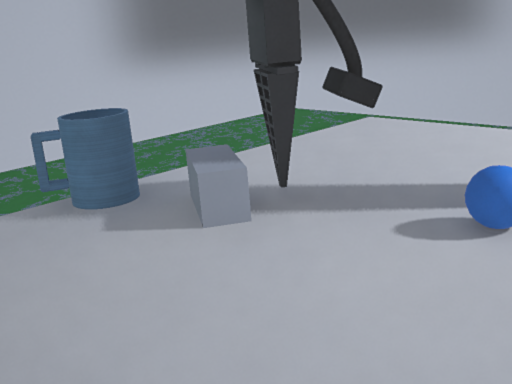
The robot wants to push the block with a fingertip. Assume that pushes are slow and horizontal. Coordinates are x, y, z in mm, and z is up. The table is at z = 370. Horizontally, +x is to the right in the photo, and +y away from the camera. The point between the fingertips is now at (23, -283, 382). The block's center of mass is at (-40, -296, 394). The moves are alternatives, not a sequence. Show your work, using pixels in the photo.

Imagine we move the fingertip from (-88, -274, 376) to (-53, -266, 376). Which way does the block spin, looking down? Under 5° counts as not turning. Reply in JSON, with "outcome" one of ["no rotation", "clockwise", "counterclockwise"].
Center of mass: (216, 182)
Path: (171, 197) to (207, 193)
Looking along the push, its line passes 32 mm left of the center of mass.
Pushing on the left turns it clockwise.
Answer: {"outcome": "clockwise"}

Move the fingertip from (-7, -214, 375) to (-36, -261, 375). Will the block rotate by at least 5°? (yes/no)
Center of mass: (216, 182)
Path: (253, 177) to (224, 191)
Looking along the push, its line passes 15 mm right of the center of mass.
Pushing on the right turns it counterclockwise.
Answer: yes
